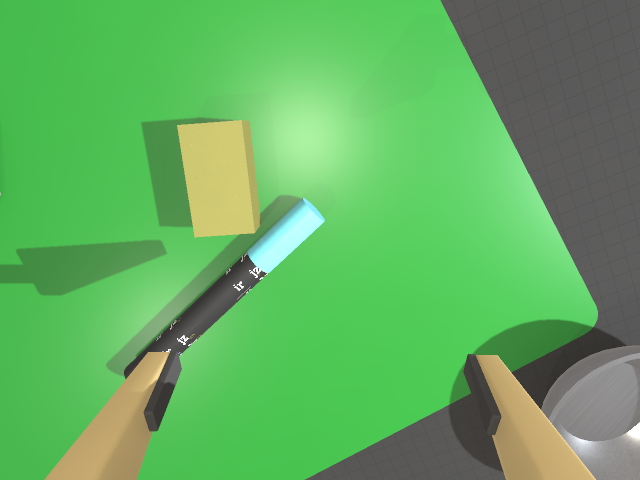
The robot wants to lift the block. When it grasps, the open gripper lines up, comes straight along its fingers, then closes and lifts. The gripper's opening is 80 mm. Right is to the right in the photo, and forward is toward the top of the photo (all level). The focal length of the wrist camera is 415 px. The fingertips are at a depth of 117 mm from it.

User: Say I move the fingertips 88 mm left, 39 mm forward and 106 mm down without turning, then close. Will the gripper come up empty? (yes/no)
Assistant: yes

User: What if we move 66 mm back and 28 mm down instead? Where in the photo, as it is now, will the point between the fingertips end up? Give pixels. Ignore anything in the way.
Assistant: [322, 472]

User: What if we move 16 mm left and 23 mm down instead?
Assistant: [275, 322]
